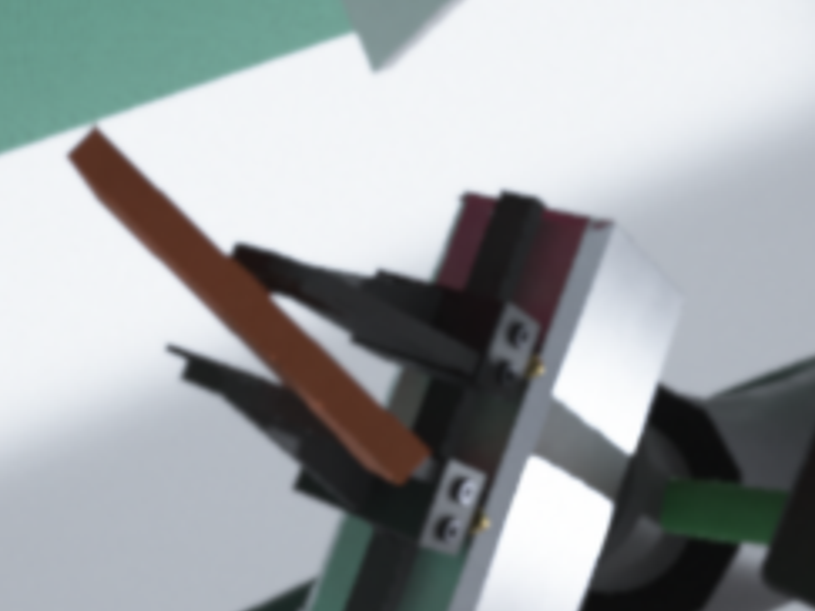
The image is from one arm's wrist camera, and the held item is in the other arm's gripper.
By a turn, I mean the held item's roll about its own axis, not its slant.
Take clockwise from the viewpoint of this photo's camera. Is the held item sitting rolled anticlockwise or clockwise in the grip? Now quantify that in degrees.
clockwise, 23°
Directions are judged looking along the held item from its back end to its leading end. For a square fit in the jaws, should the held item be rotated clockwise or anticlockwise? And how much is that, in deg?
clockwise, 23°
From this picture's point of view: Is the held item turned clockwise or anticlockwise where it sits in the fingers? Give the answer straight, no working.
clockwise
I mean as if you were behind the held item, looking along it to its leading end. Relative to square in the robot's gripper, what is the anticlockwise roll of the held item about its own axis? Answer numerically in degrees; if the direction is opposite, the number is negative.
23
